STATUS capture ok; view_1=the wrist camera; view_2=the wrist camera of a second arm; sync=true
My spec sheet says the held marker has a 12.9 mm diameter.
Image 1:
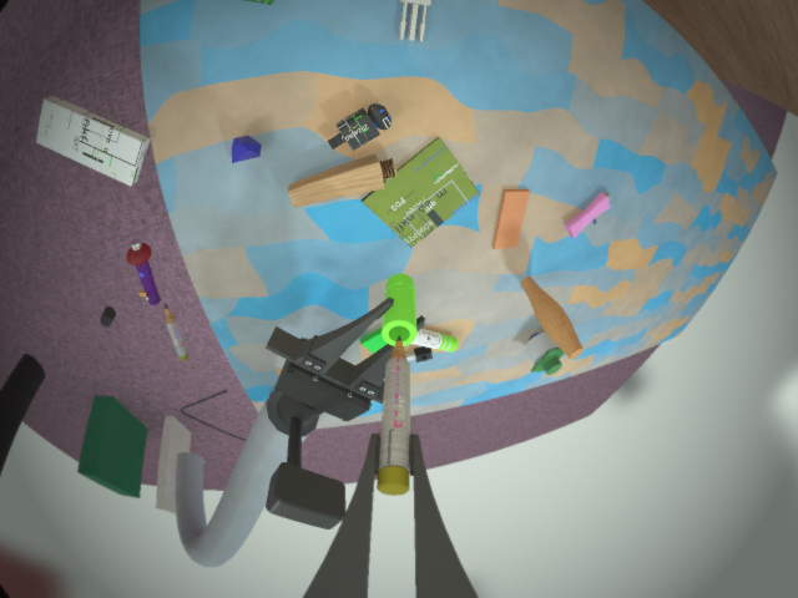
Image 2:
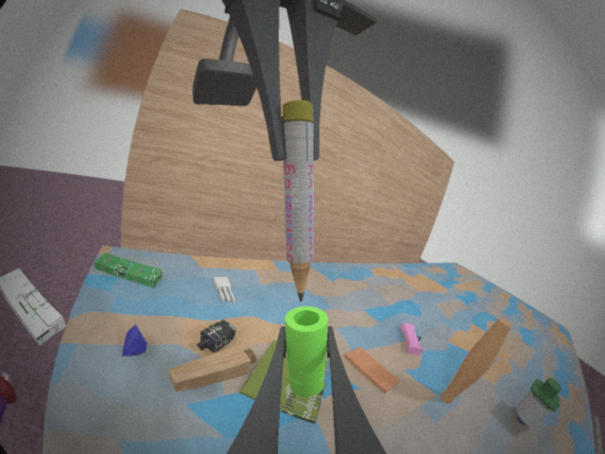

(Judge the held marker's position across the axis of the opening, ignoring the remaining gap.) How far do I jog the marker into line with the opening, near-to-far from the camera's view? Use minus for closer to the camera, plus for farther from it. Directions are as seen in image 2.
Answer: -4.2 mm
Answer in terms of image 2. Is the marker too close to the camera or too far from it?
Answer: Too far
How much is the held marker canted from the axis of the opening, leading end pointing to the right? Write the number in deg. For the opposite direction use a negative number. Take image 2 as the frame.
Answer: 1
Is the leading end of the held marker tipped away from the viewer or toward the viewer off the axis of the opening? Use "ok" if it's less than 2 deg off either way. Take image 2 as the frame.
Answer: ok
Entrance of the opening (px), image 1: [399, 334]
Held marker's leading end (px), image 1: [399, 336]
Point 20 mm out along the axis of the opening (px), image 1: [398, 357]
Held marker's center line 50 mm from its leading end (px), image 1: [396, 405]
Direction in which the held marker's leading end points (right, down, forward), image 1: [0.02, -0.56, 0.83]
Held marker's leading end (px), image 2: [301, 301]
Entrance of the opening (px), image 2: [306, 317]
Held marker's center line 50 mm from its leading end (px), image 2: [298, 202]
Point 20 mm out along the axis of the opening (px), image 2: [306, 283]
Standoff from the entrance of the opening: 7.5 mm
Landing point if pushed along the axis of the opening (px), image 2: [301, 313]
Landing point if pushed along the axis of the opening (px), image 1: [399, 328]
